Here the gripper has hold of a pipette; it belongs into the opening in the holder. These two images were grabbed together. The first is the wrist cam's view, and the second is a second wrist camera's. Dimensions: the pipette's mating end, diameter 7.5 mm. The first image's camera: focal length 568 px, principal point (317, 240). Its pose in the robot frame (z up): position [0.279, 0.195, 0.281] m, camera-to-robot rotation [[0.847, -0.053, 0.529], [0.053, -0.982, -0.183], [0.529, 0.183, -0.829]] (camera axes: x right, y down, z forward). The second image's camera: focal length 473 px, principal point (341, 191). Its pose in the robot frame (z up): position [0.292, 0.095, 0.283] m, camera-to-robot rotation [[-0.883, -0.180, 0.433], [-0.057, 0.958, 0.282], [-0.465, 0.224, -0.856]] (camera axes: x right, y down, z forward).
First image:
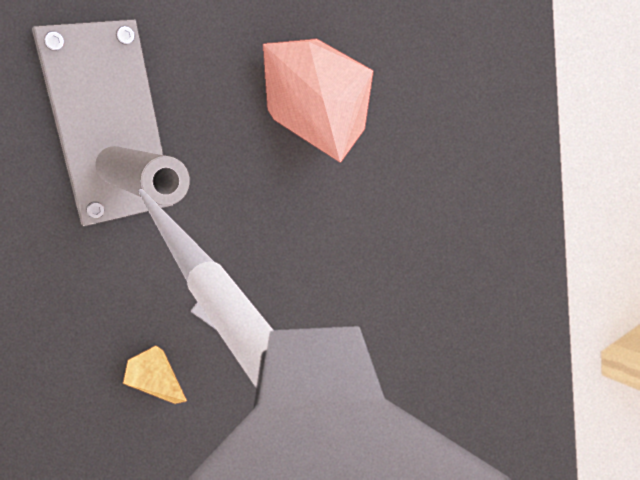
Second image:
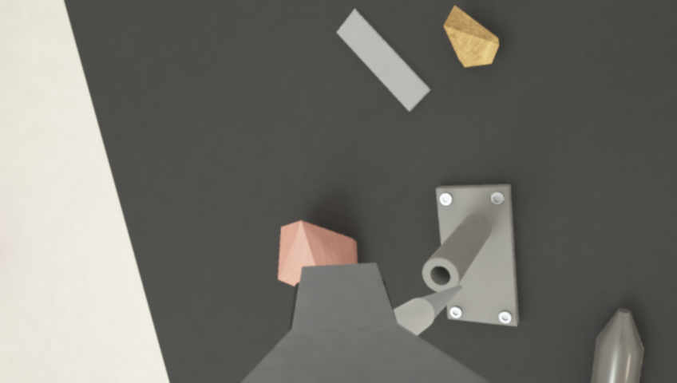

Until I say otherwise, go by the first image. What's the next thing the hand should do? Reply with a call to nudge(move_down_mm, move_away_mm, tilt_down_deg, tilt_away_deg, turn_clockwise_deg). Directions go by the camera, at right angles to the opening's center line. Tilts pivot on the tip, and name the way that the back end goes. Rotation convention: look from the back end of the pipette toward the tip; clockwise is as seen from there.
nudge(-5.3, 8.8, -14, -6, 0)
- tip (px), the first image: (140, 191)
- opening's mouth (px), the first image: (166, 181)
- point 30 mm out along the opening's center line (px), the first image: (201, 192)
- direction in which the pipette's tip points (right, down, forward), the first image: [-0.51, -0.43, 0.74]
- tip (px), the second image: (460, 286)
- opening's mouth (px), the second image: (440, 275)
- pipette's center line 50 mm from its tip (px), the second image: (420, 312)
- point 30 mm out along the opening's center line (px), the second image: (415, 308)
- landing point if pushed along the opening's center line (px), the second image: (466, 277)
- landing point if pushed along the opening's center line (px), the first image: (132, 188)
